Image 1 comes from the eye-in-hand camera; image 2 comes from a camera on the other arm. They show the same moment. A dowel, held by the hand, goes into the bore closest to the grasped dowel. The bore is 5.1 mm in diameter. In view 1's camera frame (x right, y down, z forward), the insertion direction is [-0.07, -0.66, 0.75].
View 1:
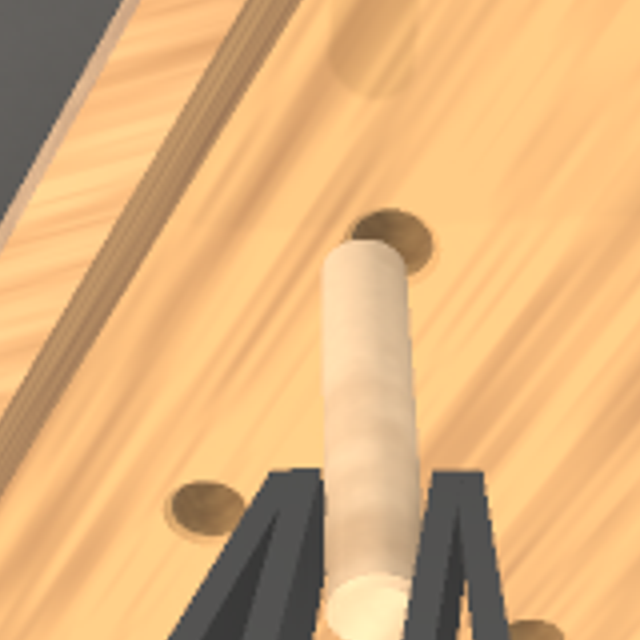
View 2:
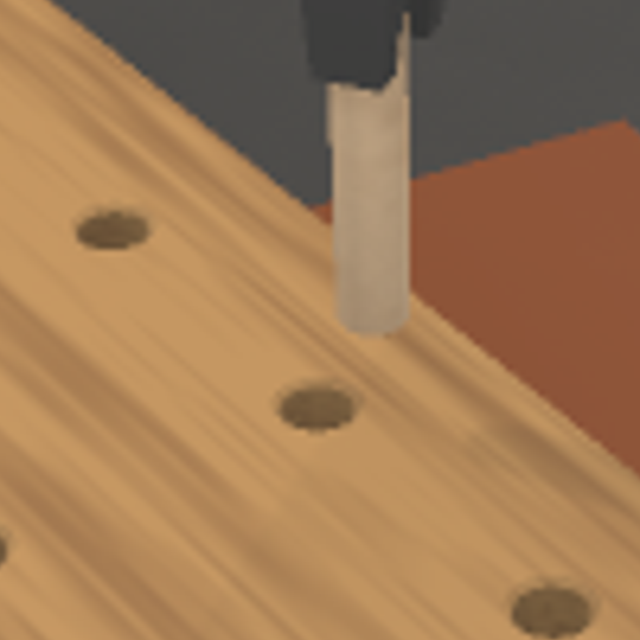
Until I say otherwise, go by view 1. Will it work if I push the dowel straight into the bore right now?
No. Tilt the dowel's rear end 5° left, pivoting on its leading end. Move the dowel 1.5 mm right and 3.3 mm away from the camera. Then push it straight in.
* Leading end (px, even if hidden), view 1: (364, 269)
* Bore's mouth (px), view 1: (391, 248)
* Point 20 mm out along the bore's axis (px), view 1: (374, 454)
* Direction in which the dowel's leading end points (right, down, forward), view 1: [-0.16, -0.65, 0.74]
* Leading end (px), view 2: (373, 317)
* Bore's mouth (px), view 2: (317, 403)
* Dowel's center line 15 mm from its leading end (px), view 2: (369, 133)
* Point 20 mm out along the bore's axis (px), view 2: (319, 149)
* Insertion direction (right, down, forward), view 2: [-0.08, 0.88, 0.46]
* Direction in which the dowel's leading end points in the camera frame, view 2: [-0.06, 0.85, 0.53]
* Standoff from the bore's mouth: 7.2 mm
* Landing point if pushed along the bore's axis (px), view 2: (372, 406)
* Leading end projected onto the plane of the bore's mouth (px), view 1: (371, 202)
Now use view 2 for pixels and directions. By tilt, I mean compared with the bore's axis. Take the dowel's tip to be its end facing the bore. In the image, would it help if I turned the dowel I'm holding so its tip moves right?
No
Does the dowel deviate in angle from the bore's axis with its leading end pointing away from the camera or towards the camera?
Away
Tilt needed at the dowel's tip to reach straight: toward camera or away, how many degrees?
Toward, 4°
